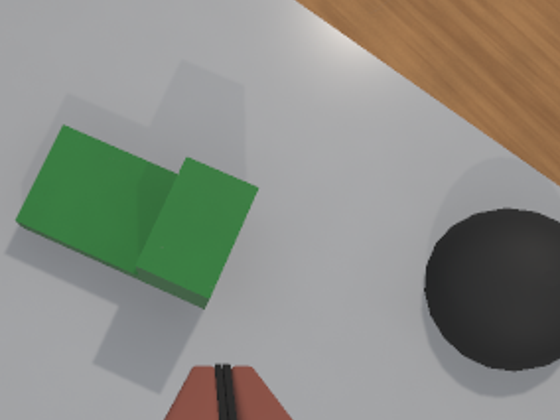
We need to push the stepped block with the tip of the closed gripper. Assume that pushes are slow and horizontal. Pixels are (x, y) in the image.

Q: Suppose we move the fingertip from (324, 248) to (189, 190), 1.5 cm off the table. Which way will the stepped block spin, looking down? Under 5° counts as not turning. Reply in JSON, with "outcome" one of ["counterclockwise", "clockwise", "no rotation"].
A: {"outcome": "counterclockwise"}
